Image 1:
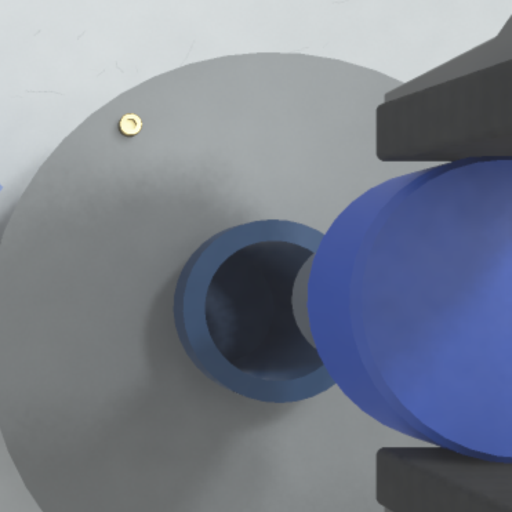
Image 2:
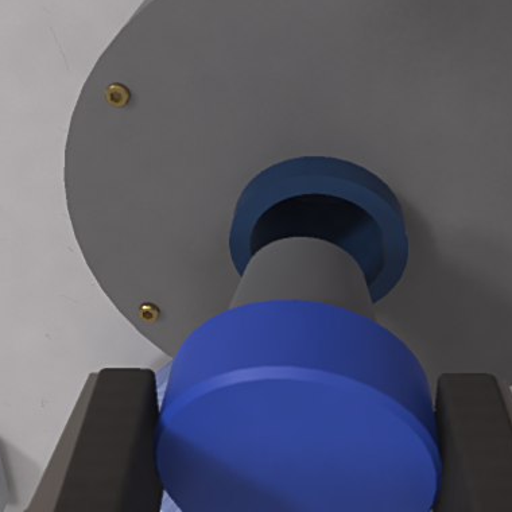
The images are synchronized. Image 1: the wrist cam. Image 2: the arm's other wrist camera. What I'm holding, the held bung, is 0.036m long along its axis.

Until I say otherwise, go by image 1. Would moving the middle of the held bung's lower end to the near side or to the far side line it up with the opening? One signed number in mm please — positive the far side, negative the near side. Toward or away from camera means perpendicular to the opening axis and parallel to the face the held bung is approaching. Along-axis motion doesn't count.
-6.8
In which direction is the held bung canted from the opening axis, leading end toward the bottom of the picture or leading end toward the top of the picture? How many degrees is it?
0 deg
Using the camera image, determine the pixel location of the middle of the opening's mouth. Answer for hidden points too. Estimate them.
(275, 310)
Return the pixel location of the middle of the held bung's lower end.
(355, 301)
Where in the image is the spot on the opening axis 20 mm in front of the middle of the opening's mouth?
(325, 313)
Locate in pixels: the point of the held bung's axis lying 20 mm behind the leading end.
(429, 304)
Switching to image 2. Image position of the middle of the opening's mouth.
(317, 249)
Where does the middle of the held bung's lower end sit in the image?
(304, 285)
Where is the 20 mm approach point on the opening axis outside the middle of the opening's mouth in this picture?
(315, 322)
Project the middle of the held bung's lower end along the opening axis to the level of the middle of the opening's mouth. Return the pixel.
(307, 224)
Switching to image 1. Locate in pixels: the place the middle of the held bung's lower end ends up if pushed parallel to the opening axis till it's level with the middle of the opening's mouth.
(307, 300)
